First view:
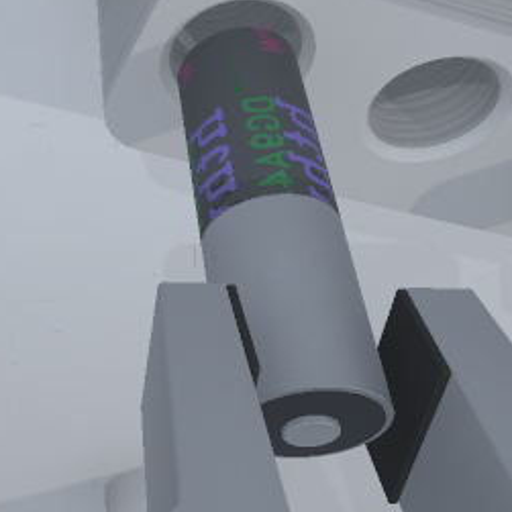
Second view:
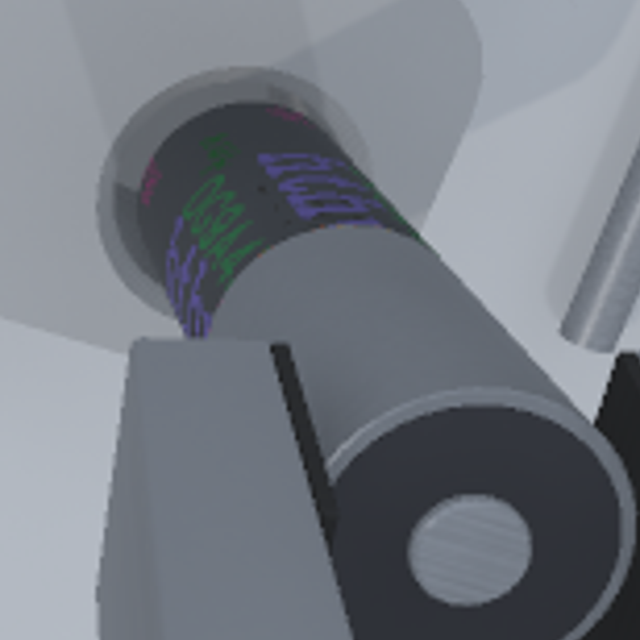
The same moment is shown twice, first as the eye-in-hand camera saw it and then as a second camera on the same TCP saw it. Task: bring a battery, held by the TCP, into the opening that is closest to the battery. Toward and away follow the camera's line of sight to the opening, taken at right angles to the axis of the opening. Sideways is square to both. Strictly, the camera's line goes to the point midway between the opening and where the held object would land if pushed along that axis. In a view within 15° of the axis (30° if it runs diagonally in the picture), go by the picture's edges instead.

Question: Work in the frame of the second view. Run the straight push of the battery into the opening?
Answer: Yes. It's lined up and straight, so guide it straight in.
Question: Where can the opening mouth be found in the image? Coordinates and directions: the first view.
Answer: (236, 60)
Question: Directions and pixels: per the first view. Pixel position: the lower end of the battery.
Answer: (236, 72)
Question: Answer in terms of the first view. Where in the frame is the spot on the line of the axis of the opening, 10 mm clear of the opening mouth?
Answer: (244, 98)
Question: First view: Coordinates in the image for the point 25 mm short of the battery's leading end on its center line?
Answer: (257, 174)
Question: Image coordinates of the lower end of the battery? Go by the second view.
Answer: (242, 203)
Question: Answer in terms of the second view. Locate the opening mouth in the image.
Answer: (234, 201)
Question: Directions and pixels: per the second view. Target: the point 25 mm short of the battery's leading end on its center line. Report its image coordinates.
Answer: (300, 291)
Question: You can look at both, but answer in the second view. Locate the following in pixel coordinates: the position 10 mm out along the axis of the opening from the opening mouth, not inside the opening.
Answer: (255, 232)
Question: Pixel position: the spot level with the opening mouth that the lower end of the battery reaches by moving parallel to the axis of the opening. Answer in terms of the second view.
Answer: (237, 195)
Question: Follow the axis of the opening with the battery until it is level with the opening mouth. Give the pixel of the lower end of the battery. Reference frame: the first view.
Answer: (234, 63)
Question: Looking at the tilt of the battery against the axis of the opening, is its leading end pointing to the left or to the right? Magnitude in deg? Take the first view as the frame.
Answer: 0°
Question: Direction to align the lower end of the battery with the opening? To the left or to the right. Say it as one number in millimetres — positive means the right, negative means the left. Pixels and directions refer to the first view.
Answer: 0.4
